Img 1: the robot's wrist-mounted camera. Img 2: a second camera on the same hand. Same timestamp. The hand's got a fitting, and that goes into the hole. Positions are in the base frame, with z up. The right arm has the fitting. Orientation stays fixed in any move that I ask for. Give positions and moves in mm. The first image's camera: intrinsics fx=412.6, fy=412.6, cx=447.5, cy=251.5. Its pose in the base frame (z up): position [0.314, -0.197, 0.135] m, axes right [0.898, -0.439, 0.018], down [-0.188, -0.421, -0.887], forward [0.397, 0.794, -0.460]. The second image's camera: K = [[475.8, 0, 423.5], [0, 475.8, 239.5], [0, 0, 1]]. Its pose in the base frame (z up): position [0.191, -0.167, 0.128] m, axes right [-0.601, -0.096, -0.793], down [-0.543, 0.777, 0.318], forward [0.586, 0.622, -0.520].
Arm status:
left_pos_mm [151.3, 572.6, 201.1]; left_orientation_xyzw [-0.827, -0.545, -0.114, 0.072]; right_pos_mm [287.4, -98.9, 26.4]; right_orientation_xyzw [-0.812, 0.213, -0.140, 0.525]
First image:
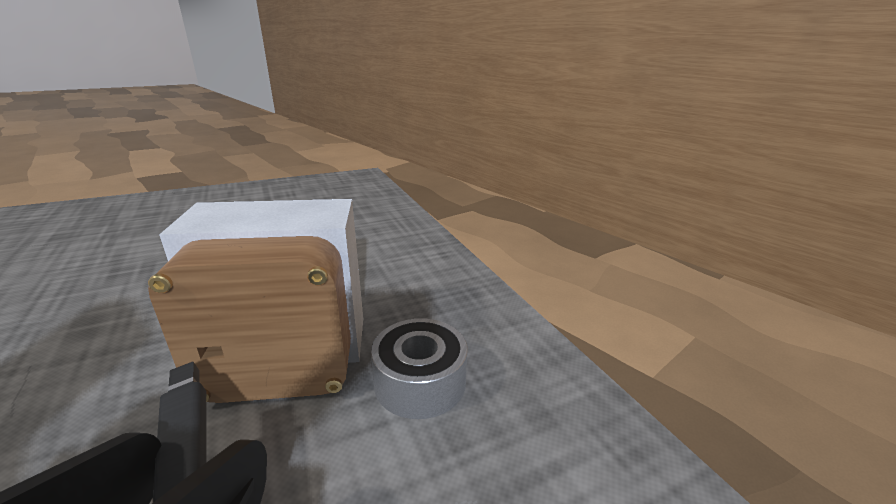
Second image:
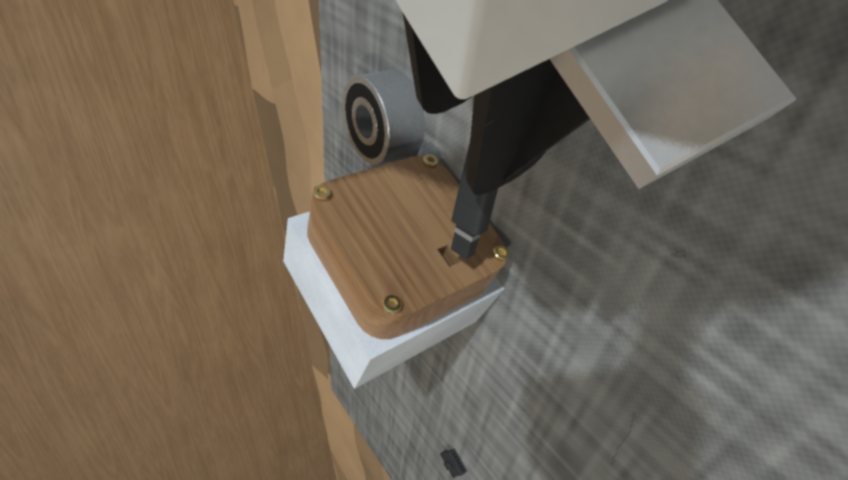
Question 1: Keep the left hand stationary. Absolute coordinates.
[151.3, 572.6, 201.1]
